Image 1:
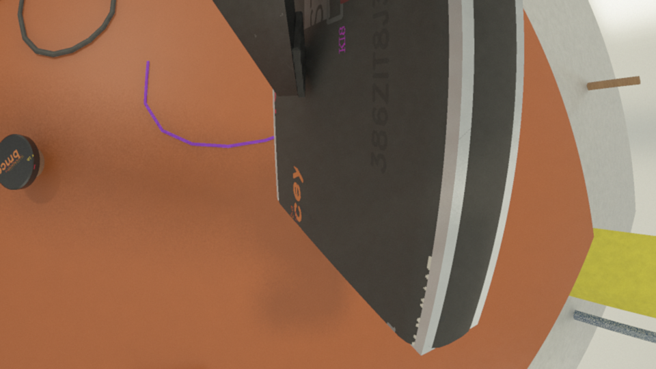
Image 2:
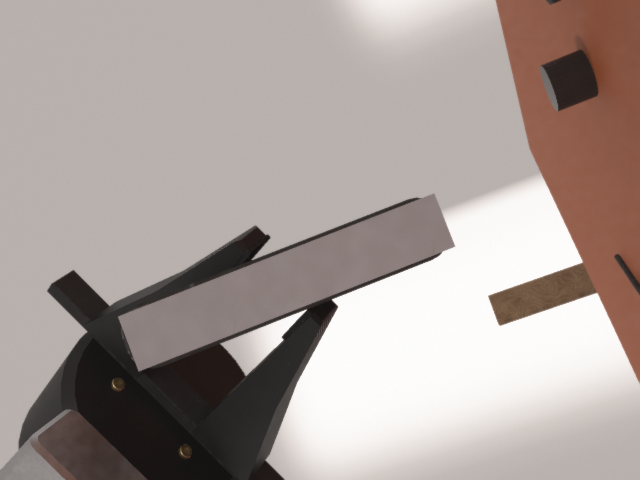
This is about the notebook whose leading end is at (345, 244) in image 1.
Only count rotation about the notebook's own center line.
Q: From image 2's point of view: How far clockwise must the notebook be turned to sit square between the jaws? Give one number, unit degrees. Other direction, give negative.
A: -24.2
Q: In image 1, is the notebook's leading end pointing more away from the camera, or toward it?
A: Away
